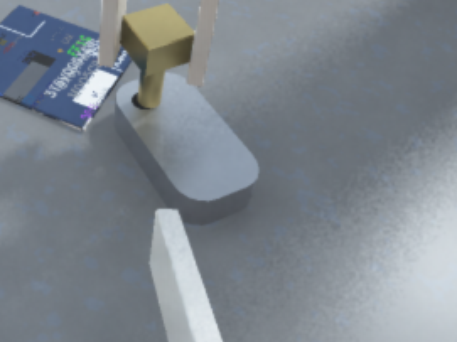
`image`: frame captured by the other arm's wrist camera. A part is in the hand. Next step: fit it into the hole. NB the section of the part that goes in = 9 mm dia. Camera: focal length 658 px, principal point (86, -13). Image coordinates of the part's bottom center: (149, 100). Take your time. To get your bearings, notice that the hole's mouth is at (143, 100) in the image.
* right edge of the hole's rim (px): (156, 102)
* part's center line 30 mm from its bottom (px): (156, 40)
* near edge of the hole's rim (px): (142, 109)
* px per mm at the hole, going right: 2.7
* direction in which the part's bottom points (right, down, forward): [-0.04, 0.80, 0.59]
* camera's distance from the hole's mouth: 25.3 cm

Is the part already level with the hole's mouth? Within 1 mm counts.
yes
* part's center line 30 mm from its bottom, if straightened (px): (157, 39)
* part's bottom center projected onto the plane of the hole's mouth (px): (148, 101)

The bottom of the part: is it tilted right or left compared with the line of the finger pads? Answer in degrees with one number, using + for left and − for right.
0
